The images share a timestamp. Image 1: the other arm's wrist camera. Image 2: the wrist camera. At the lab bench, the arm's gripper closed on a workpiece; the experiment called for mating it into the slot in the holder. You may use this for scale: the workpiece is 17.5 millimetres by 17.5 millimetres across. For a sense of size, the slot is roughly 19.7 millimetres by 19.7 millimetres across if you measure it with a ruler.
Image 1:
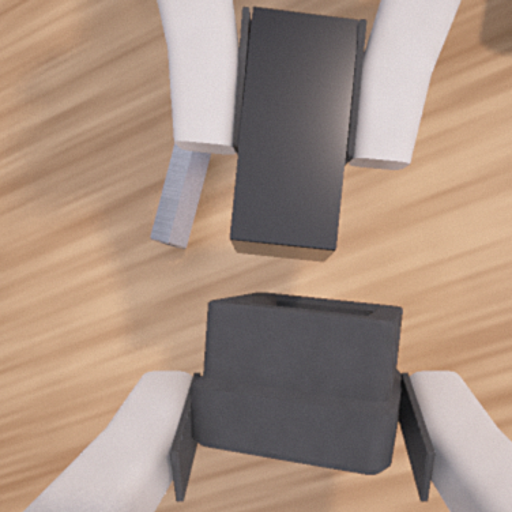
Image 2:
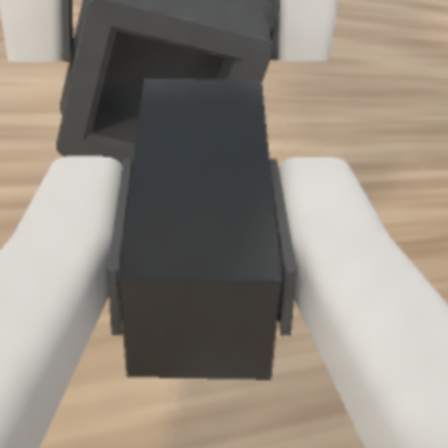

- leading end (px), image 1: (281, 252)
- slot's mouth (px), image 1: (315, 303)
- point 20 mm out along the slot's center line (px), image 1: (325, 191)
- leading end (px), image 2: (202, 125)
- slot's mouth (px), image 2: (160, 101)
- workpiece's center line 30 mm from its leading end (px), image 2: (200, 275)
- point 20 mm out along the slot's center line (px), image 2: (155, 168)
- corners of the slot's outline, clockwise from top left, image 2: (115, 33), (234, 63), (201, 162), (90, 136)
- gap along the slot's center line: 8.7 mm
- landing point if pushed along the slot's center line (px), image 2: (202, 98)
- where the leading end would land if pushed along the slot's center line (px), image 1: (277, 301)

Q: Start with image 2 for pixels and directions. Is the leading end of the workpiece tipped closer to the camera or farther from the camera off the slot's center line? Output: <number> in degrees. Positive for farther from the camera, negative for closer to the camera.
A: -7

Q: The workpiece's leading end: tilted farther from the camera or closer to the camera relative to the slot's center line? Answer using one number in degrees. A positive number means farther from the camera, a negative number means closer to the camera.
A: -7

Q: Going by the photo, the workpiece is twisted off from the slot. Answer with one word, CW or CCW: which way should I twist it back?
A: CW

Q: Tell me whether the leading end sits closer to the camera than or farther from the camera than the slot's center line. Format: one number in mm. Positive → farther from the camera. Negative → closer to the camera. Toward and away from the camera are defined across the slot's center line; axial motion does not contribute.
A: -0.7
